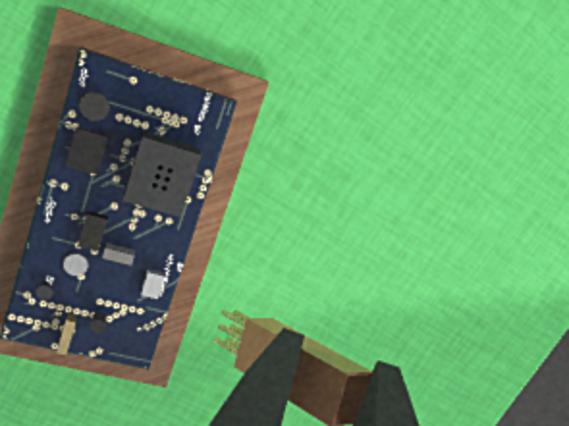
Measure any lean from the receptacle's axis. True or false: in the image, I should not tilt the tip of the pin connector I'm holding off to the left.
True

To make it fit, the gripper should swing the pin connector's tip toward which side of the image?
Right

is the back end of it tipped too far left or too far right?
right

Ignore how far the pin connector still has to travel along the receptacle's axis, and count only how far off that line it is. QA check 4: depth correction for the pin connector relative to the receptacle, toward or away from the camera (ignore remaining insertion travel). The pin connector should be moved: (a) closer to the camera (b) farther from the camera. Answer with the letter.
a

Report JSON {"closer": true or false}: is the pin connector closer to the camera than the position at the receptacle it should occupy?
{"closer": false}

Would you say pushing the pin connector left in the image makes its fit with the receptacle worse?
No

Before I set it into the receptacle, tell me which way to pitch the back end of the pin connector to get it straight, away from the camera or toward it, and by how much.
Toward the camera by 3°

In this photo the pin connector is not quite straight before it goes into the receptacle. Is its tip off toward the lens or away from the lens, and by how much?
Toward the lens, 3°

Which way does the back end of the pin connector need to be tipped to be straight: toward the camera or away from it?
The back end needs to be tipped toward the camera.
